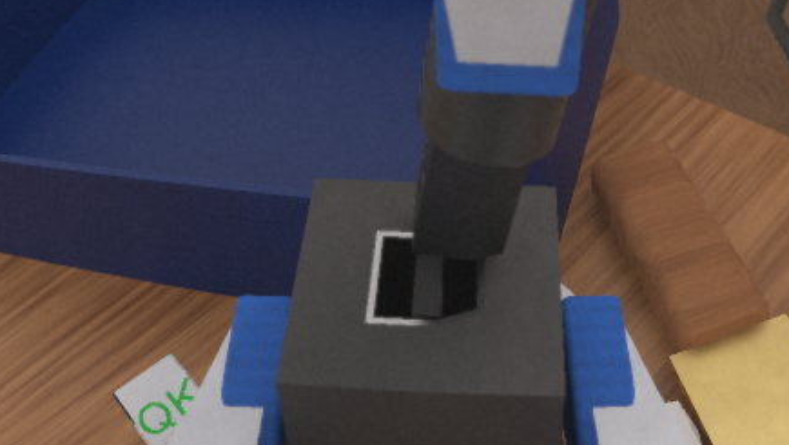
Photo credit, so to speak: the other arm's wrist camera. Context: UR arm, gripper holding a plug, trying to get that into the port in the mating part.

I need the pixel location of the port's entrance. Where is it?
(427, 277)
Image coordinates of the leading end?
(457, 225)
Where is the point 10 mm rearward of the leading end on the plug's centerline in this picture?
(480, 131)
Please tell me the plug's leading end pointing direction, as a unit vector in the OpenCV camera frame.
[-0.15, 0.79, 0.60]
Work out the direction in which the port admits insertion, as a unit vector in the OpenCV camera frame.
[0.00, 0.78, 0.62]
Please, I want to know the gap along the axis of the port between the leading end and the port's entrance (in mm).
1.9 mm
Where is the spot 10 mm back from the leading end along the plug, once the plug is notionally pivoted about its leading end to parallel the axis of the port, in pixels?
(460, 132)
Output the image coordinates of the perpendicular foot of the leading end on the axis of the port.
(427, 262)
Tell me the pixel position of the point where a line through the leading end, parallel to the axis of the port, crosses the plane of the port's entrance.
(457, 241)
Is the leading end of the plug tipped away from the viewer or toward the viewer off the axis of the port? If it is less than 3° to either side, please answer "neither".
neither
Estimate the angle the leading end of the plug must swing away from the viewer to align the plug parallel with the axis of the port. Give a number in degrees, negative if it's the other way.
2
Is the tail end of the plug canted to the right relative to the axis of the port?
Yes
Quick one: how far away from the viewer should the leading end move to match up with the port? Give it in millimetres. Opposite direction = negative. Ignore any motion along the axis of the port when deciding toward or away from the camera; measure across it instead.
-4.0
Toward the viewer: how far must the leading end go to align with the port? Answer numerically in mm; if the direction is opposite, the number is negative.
4.0
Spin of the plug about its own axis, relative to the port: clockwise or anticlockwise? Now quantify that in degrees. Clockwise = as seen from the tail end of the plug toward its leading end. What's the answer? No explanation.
0°
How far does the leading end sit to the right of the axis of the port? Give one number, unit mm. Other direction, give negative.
2.4
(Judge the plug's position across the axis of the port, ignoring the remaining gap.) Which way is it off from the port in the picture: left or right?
Right
